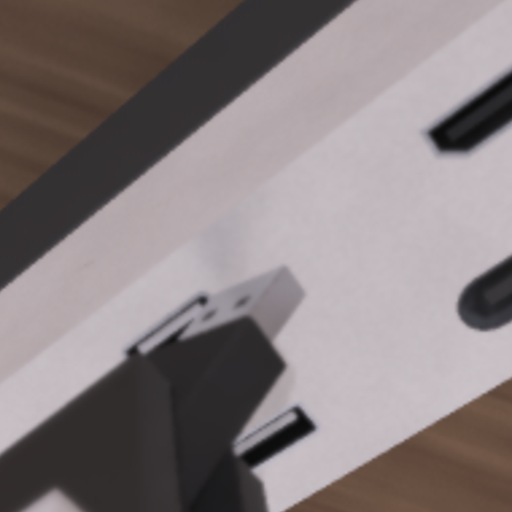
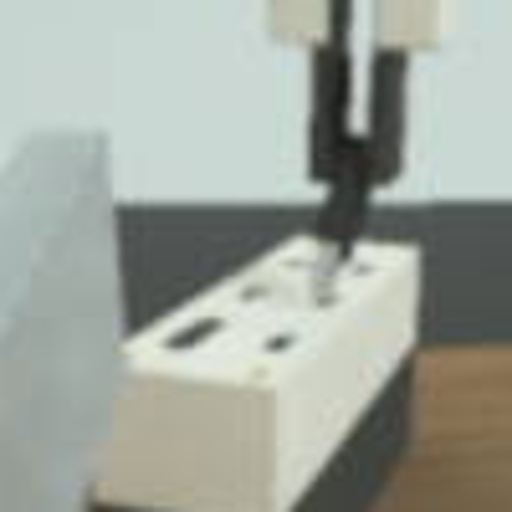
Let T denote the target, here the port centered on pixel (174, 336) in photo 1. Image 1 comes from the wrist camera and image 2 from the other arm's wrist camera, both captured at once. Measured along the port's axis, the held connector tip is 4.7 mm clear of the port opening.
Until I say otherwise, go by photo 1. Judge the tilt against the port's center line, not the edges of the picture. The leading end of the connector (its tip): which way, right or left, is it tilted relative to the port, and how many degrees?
Right, 32°
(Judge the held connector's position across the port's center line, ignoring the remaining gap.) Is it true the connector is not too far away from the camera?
Yes
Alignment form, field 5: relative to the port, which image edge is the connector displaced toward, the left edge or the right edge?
Right edge
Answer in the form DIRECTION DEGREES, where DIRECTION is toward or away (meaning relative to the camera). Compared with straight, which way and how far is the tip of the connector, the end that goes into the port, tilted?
toward 10
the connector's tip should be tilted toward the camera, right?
no
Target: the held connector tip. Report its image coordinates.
(259, 293)
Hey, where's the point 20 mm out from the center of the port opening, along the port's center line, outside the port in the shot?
(179, 425)
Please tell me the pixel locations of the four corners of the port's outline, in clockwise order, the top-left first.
(123, 351), (203, 293), (227, 321), (147, 377)
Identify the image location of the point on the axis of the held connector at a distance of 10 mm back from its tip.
(218, 347)
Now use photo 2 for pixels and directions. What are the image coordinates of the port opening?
(327, 301)
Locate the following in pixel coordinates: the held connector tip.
(317, 294)
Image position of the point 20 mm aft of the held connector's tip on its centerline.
(340, 222)
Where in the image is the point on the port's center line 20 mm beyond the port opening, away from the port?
(330, 225)
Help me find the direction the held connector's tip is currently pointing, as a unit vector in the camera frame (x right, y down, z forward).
[-0.29, 0.88, -0.39]
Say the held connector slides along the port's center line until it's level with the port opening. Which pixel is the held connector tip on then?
(316, 312)
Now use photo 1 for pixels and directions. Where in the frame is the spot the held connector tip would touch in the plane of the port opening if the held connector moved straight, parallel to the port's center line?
(255, 275)
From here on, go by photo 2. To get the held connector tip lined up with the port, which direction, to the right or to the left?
right
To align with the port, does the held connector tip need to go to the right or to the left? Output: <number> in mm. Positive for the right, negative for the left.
3
